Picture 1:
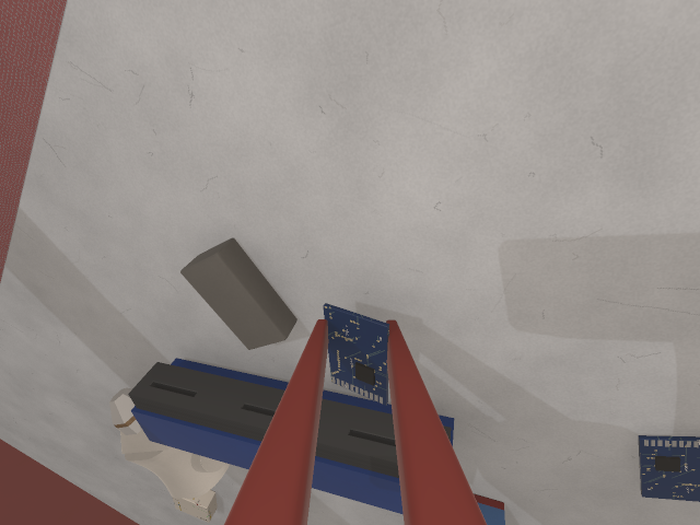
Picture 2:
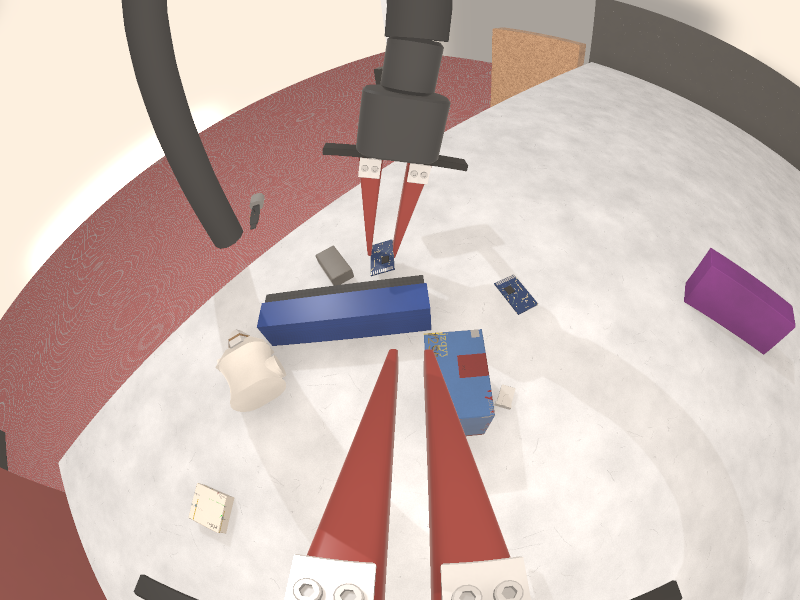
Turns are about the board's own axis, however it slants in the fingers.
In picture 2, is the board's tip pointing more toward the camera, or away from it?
Toward
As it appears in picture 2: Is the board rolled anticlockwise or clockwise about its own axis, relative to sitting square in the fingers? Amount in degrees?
Anticlockwise, 27°
